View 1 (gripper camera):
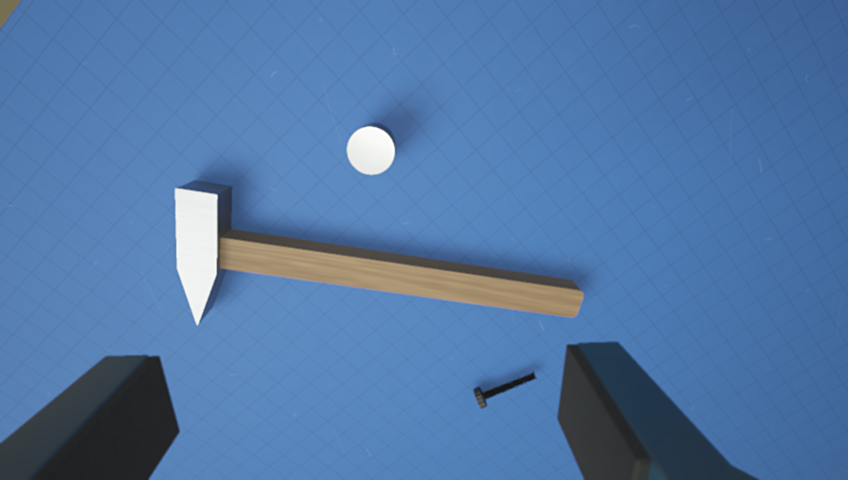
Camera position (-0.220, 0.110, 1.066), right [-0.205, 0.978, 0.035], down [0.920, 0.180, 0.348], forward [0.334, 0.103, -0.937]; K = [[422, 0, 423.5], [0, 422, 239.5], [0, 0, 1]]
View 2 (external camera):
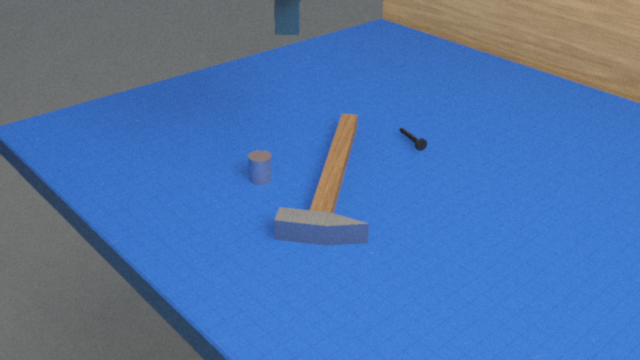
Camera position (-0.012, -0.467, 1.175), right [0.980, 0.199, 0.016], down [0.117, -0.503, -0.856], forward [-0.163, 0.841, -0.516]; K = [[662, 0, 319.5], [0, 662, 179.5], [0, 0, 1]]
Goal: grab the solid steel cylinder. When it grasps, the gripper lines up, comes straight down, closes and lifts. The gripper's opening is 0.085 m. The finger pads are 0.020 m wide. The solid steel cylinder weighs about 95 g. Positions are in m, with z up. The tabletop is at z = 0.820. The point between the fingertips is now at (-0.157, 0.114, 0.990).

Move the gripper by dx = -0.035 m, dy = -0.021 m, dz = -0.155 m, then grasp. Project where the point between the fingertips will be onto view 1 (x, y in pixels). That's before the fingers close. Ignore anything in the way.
(365, 130)

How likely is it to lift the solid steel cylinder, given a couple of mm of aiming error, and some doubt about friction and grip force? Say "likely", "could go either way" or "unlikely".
likely
